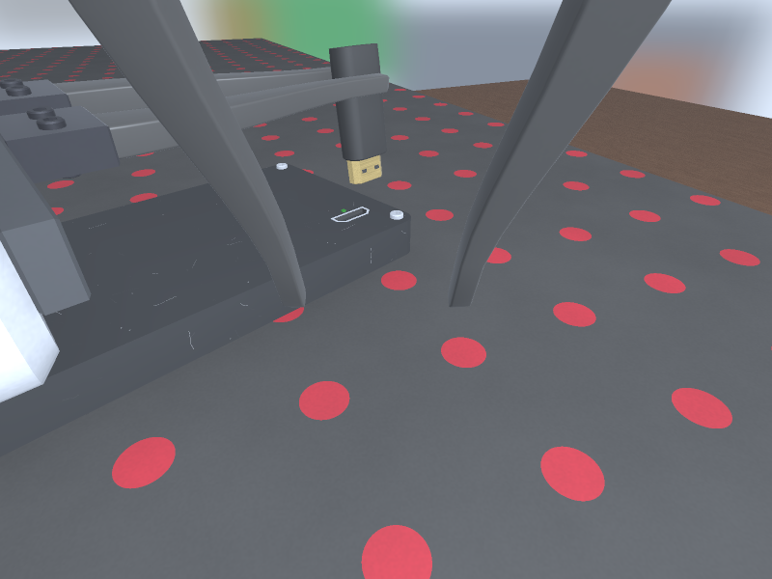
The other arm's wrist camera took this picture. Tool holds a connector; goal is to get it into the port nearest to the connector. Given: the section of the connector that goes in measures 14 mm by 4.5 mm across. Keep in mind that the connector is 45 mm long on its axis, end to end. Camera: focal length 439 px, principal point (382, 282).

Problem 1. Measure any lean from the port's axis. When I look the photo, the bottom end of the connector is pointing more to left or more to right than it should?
right
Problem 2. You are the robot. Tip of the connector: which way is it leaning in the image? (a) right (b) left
a
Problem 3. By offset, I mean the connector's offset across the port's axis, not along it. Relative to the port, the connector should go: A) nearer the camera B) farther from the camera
A
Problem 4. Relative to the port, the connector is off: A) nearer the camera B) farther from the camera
B
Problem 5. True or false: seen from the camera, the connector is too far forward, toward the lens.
False
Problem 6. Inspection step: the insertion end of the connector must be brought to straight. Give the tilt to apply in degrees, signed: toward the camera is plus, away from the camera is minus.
-4°
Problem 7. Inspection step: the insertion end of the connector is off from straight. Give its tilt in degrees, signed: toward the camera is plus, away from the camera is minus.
4°
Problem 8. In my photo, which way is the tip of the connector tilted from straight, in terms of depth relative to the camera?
Toward the camera
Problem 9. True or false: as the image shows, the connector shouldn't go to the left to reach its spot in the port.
False
